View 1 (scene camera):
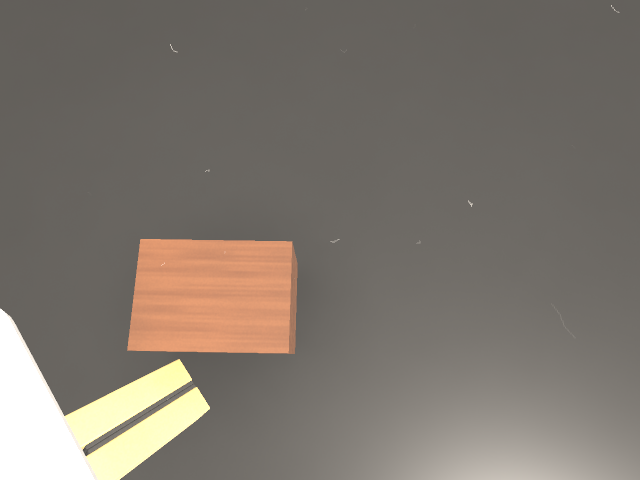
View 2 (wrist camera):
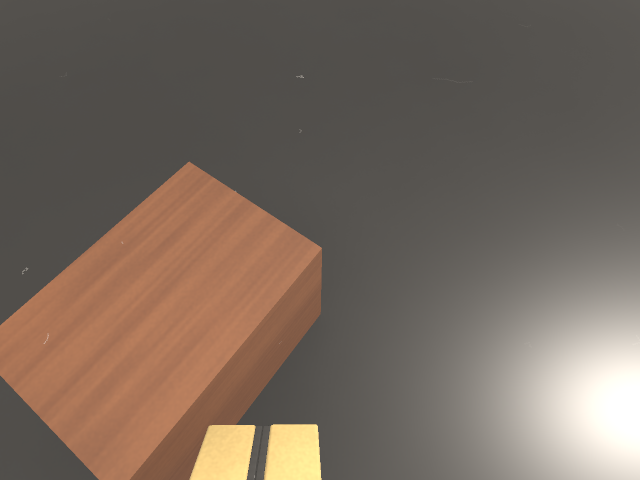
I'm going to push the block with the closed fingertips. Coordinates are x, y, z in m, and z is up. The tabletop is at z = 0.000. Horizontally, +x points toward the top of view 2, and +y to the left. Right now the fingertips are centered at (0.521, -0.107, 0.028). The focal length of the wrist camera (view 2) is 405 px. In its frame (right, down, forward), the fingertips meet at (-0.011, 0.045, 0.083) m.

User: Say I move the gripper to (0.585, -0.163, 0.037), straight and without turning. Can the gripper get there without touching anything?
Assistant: Yes

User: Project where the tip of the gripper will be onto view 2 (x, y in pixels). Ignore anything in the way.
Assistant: (488, 178)

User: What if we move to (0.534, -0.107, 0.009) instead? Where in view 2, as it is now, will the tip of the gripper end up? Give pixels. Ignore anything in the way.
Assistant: (276, 399)

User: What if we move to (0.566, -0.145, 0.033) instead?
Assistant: (428, 249)
